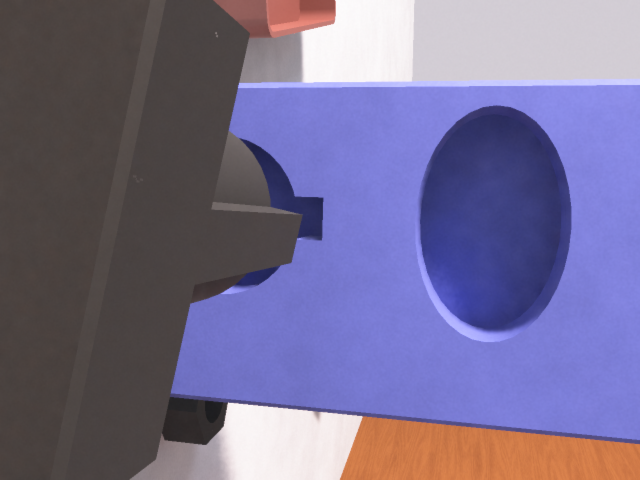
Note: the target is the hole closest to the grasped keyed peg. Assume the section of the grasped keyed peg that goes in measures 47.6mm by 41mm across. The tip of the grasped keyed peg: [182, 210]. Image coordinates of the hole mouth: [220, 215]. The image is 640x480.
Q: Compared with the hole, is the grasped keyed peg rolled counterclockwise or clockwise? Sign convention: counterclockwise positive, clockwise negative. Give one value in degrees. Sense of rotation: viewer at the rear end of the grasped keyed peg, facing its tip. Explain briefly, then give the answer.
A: Across its tip, its midline runs from [163, 298] to [202, 120]
Matched to the hole, that would run from [179, 300] to [185, 118]
So it's rolled about 11° clockwise
Final answer: -11
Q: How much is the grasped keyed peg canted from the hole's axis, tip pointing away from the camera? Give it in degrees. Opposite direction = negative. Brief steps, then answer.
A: If it were straight, the grasped keyed peg would be seen about 24° from end-on
It's seen about 24° from end-on
Its rear end leans 24 - 24 = 0°
Final answer: 0
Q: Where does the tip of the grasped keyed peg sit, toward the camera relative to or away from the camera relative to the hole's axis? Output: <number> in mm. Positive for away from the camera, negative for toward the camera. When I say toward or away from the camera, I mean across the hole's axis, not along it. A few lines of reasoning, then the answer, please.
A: Tip at [182, 210], hole at [220, 215]
Gap along the axis ≈ 24.7 mm
Pushed straight in, it lands at [222, 208]
Its miss has a component of 2.5 px toward the camera
Scale that way ≈ 3.63 px/mm
Offset = 2.5 / 3.63 = 0.7 mm
Final answer: -0.7
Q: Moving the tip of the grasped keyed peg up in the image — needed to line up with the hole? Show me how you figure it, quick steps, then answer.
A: Tip at [182, 210], hole at [220, 215]
Gap along the axis ≈ 24.7 mm
Pushed straight in, it lands at [222, 208]
Its miss has a component of 7.0 px up in the image
Scale that way ≈ 3.86 px/mm
Offset = 7.0 / 3.86 = 1.8 mm
Final answer: No
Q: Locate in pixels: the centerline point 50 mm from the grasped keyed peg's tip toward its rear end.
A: [42, 203]
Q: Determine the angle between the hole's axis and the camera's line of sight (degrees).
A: 21 deg
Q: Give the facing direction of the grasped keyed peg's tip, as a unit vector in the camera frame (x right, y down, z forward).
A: [0.21, -0.02, 0.98]
